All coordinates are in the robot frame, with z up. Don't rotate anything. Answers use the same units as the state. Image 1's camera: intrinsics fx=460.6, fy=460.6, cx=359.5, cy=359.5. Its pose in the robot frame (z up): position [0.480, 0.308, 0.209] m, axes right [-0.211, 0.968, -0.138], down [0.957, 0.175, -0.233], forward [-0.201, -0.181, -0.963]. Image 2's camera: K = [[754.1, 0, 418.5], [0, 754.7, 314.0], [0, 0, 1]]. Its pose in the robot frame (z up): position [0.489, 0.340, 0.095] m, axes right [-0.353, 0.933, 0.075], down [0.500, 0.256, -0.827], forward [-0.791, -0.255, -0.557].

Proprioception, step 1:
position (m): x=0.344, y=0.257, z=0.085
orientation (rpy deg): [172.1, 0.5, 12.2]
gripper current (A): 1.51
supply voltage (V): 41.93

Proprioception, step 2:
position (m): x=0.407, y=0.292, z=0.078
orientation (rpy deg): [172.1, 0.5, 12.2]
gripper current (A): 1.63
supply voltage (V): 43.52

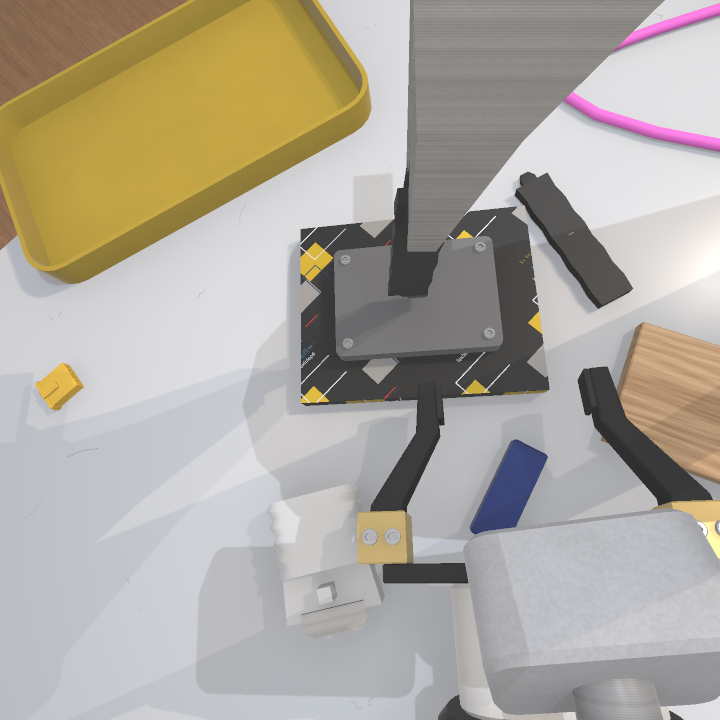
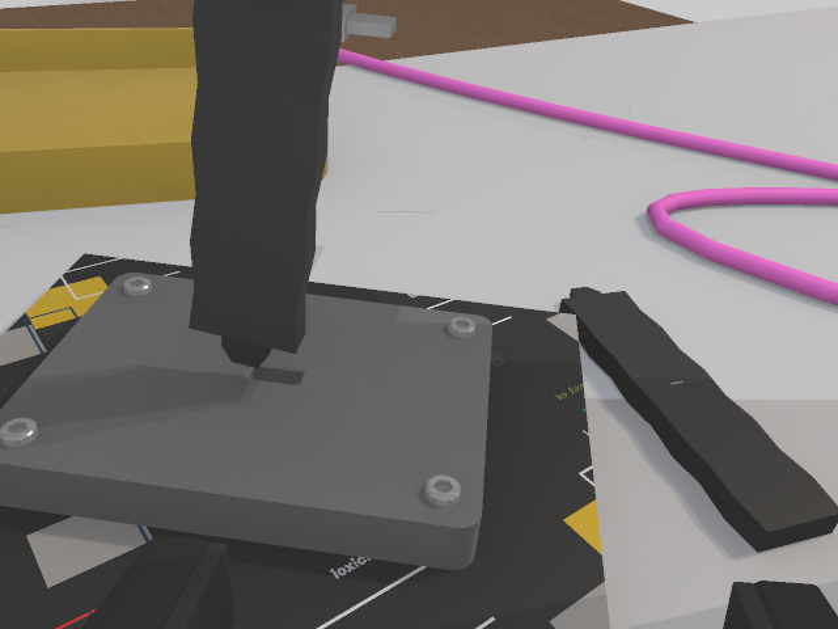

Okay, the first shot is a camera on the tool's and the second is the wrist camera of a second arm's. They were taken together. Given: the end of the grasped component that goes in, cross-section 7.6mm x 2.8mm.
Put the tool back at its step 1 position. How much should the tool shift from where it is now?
x=-0.063, y=-0.035, z=0.007

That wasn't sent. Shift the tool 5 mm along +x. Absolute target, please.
x=0.412, y=0.292, z=0.078

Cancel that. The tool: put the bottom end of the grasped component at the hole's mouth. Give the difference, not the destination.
x=-0.002, y=0.004, z=-0.003
